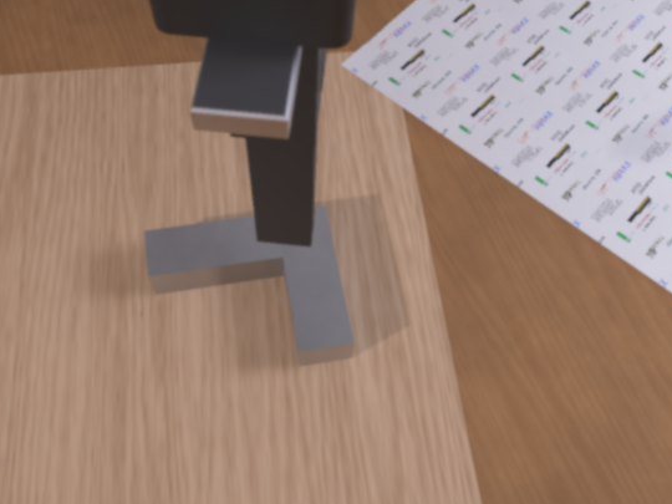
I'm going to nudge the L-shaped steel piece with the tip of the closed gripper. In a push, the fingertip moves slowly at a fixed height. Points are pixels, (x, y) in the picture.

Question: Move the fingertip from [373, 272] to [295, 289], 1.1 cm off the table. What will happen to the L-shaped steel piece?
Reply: It slides, and turns clockwise by about 15° (seen from above).
